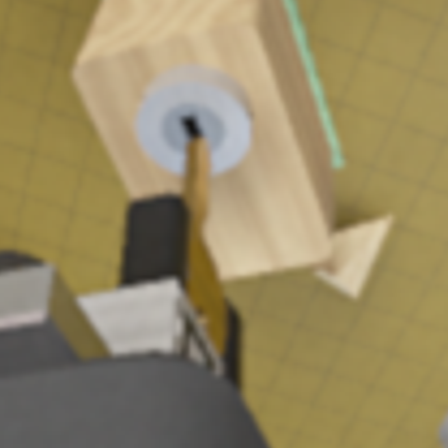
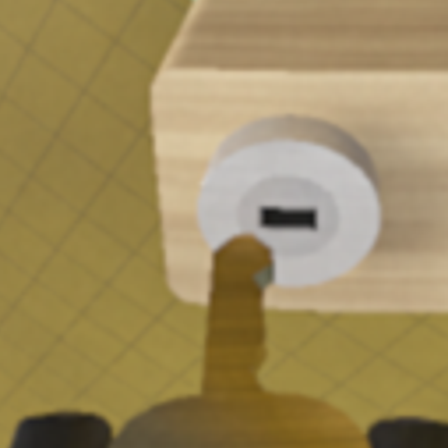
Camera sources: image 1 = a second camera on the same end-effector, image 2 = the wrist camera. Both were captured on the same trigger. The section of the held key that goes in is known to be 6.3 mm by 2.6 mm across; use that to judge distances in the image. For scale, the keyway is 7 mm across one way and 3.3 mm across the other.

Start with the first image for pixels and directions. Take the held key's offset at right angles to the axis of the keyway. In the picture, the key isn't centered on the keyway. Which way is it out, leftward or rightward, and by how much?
Rightward, 2 mm
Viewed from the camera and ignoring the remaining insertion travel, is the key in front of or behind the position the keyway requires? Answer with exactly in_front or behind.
in_front
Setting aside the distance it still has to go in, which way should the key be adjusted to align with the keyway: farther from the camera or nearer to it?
Farther
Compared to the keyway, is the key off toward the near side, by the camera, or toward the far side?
Toward the near side, 5 mm.
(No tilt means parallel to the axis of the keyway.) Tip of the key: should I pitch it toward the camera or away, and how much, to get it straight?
Away, 5°
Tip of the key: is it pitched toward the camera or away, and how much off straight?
Toward, 5°
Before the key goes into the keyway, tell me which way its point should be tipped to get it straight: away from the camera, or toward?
Away
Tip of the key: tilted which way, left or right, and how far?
5° to the left
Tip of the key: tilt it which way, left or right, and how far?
5° to the right
